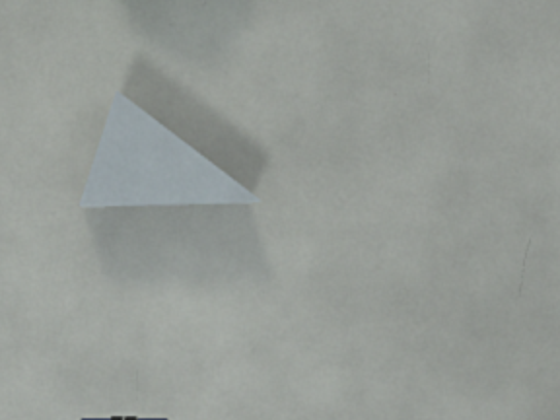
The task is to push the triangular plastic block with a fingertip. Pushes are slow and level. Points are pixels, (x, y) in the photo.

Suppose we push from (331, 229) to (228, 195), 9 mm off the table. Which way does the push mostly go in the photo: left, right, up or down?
left

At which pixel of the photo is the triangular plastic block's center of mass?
(151, 168)

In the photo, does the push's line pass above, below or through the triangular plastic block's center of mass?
Through it

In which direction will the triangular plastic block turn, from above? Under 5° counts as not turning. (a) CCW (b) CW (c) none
c
